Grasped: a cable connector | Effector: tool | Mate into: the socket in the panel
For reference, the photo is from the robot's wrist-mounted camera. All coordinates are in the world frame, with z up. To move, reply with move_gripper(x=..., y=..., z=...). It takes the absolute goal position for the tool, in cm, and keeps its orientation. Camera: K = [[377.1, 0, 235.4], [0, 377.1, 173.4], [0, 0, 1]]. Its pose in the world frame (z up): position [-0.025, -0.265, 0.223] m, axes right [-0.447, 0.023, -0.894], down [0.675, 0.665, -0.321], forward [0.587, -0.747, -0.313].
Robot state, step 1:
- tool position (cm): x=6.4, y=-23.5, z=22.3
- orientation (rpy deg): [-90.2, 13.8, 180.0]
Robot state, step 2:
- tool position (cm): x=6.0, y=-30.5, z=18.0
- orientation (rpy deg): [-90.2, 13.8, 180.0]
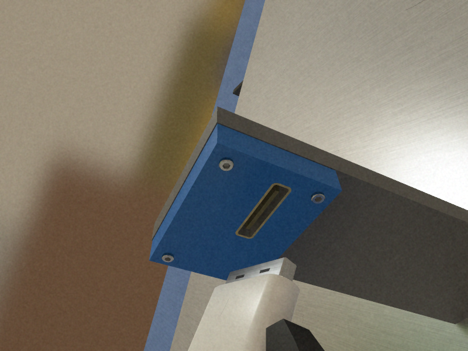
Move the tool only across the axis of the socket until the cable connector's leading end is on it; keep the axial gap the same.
move_gripper(x=5.9, y=-30.5, z=17.8)

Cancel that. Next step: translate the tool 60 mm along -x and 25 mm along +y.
move_gripper(x=0.0, y=-28.0, z=18.0)
